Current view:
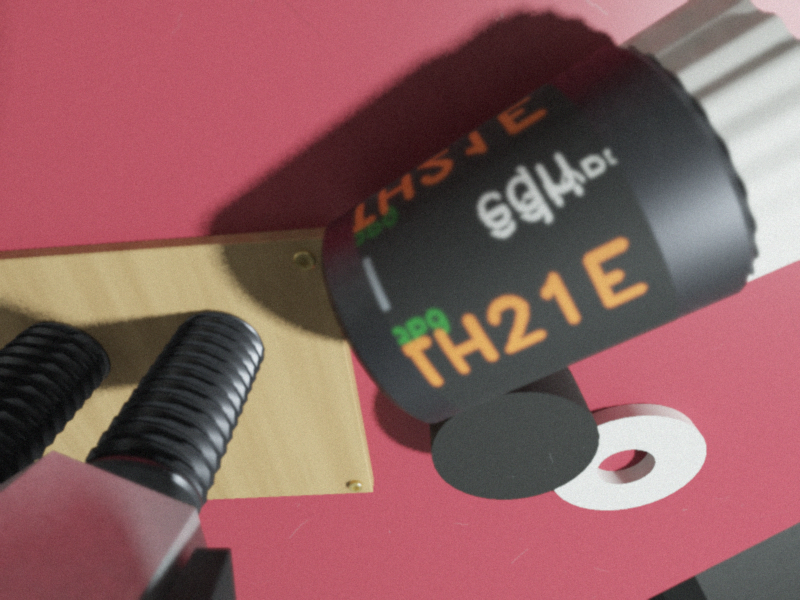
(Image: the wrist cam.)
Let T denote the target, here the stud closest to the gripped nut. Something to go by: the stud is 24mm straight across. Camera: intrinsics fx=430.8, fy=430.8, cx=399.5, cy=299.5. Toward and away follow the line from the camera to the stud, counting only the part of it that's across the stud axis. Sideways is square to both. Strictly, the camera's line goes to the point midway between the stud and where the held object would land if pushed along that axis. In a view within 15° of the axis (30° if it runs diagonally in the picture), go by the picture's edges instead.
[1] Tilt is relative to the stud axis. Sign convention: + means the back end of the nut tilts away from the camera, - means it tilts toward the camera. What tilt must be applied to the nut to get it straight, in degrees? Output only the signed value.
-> +8.4
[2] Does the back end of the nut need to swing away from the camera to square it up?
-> Yes
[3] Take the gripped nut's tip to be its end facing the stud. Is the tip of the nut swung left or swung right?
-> It's swung right.
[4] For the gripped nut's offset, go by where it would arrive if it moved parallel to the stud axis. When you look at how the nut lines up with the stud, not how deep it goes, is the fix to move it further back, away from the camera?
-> Yes
